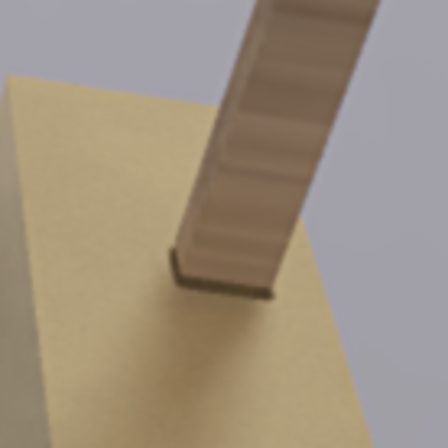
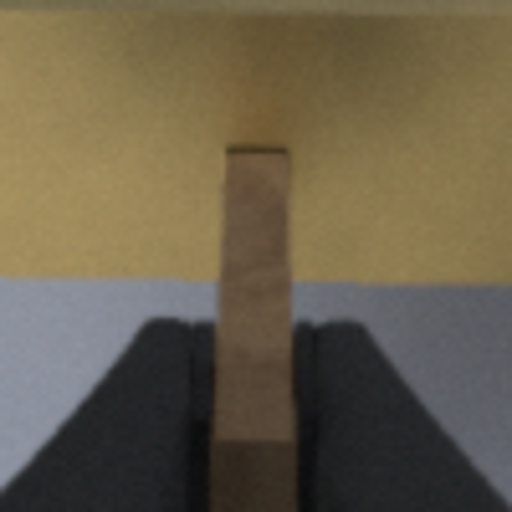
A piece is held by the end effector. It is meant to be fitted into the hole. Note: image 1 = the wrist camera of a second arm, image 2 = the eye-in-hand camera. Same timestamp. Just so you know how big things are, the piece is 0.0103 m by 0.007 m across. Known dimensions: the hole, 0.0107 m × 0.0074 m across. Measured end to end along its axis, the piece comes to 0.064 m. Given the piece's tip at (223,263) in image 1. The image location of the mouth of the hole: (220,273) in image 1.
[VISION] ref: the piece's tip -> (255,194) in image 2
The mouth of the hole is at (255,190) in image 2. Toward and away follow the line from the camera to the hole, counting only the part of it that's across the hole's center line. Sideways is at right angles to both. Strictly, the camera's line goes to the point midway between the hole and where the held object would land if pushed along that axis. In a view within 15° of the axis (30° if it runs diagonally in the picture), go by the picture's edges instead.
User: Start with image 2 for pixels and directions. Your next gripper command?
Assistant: It's lined up and straight, so slide it straight in.
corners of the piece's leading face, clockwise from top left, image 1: (173,238), (263,252), (274,288), (181,274)
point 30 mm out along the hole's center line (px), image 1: (303,41)
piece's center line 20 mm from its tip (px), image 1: (277,111)
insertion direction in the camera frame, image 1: [-0.14, 0.80, 0.58]
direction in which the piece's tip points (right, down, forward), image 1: [-0.14, 0.80, 0.58]
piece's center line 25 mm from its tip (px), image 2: (254,286)
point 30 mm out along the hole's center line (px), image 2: (253,302)
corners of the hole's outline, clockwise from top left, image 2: (224,147), (287,148), (285,232), (223,231)
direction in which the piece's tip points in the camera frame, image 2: [0.00, -0.35, 0.94]
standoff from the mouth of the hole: 1.3 mm
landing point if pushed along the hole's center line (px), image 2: (255,190)
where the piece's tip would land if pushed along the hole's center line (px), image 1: (219,272)
